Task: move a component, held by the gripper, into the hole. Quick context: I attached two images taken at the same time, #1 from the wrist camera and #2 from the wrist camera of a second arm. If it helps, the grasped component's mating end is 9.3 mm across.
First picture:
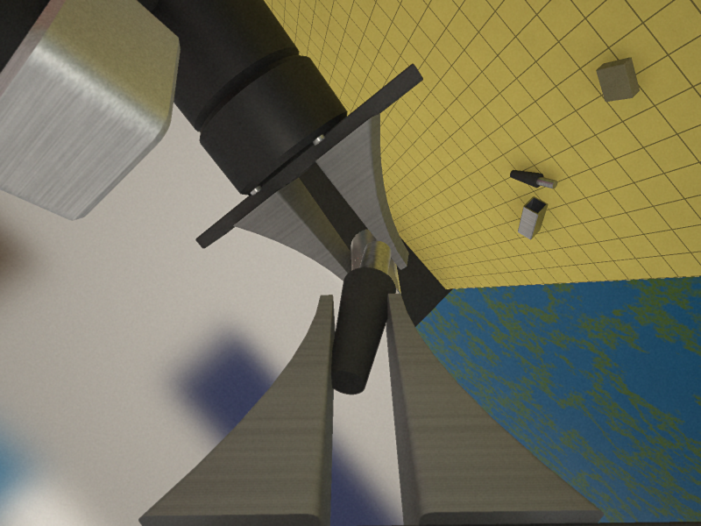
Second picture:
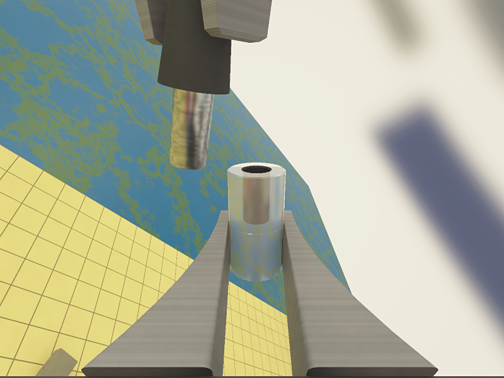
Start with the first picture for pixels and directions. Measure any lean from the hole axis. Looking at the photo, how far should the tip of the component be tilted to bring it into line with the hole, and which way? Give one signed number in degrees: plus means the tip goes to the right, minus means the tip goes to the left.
-12°

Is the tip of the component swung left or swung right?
It's swung right.

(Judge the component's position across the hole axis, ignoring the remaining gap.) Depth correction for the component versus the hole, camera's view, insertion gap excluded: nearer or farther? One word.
farther

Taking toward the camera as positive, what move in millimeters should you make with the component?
-31 mm

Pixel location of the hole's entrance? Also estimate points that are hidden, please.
(376, 301)

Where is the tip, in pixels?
(378, 251)

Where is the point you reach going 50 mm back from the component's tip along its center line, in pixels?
(348, 372)

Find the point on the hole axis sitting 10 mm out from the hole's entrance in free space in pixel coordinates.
(378, 319)

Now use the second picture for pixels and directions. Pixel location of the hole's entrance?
(256, 169)

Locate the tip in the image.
(187, 162)

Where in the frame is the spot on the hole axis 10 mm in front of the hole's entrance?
(256, 140)

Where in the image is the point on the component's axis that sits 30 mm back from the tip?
(199, 33)

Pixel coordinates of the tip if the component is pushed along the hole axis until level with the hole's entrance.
(189, 193)

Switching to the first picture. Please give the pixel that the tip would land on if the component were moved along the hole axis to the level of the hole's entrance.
(376, 237)
